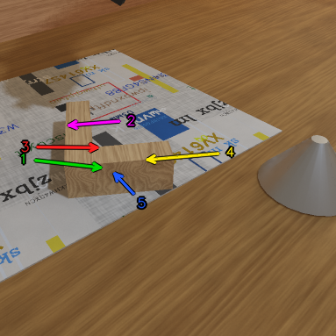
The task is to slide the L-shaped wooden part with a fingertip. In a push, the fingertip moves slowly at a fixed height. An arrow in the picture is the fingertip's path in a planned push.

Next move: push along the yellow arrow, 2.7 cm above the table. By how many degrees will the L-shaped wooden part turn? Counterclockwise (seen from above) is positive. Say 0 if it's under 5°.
-12
